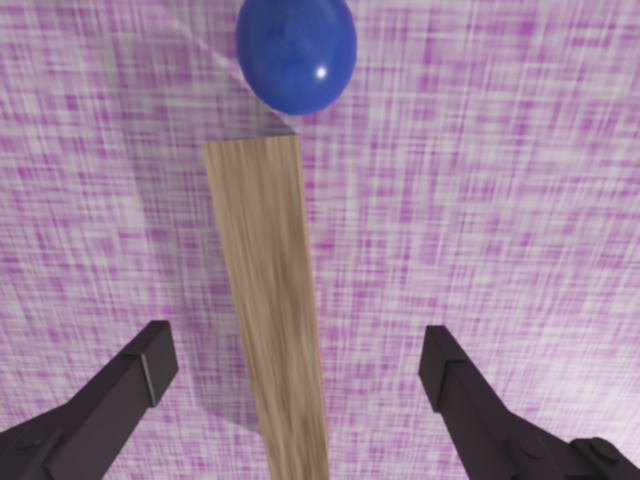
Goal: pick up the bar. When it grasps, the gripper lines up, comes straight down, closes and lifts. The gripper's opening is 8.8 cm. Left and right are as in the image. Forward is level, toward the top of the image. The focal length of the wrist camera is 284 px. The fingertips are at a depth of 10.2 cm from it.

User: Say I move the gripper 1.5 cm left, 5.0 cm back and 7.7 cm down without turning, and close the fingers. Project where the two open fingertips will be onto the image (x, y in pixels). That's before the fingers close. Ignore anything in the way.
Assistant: (220, 327) and (351, 329)

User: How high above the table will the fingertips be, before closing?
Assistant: 0.6 cm

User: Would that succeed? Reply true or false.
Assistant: true

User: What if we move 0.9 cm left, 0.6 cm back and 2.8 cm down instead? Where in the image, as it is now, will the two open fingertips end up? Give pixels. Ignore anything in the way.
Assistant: (188, 314) and (380, 317)

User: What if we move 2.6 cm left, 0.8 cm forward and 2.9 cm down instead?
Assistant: (146, 286) and (344, 290)

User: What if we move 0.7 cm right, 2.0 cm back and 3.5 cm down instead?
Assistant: (231, 329) and (407, 333)

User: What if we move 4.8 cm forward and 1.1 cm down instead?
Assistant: (166, 206) and (427, 211)
